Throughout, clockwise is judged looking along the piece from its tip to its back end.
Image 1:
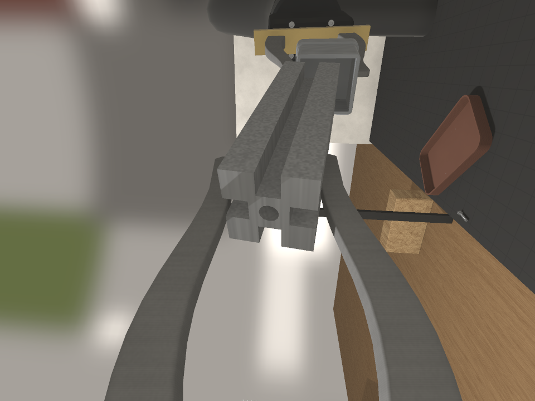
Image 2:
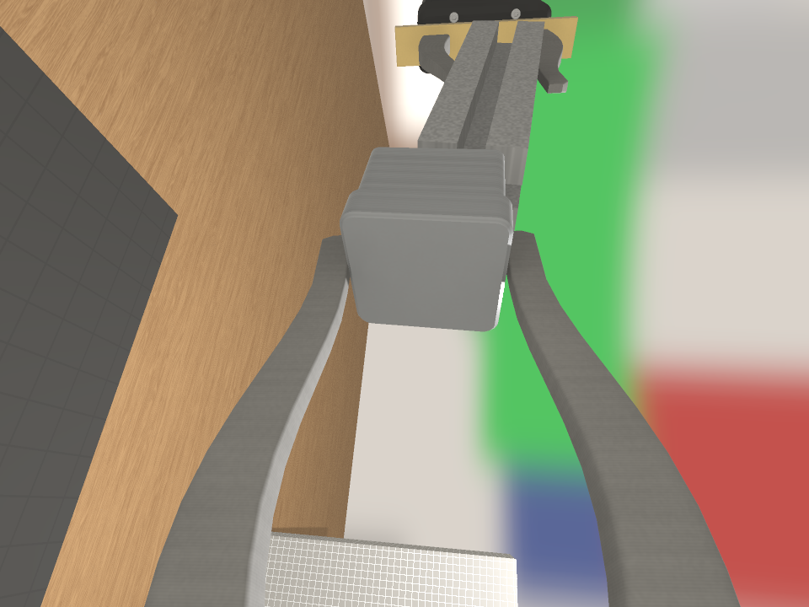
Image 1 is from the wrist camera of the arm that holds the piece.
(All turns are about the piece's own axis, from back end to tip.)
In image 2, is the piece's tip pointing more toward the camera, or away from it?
toward
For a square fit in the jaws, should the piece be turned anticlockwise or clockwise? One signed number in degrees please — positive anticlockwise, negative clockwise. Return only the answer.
0
